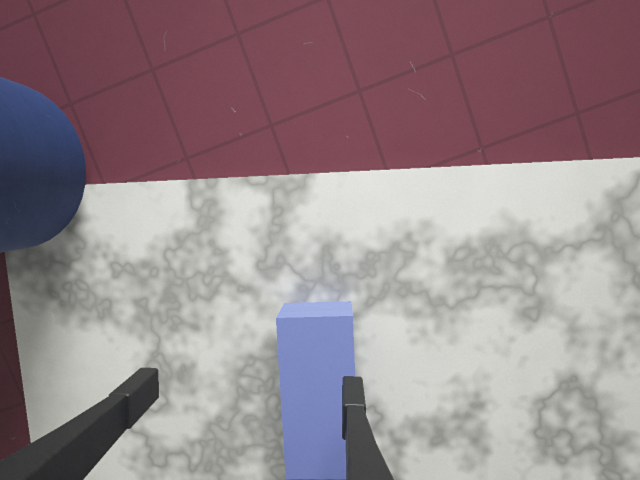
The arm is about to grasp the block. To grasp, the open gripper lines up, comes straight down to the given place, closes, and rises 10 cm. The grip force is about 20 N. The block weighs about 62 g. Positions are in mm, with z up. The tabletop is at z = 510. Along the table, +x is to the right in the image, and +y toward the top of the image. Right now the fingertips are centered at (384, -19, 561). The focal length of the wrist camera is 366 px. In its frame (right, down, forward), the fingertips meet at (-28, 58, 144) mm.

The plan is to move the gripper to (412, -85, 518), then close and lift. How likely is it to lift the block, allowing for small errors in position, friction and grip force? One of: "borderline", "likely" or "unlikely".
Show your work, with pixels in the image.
Open fingertips: (255, 462) and (393, 470)
Their height above the table: 8 mm
Way in: clear.
The fingers overlap it by 16 mm from their tips.
They only catch its edge, so the first finger pushes it aside.
Answer: unlikely
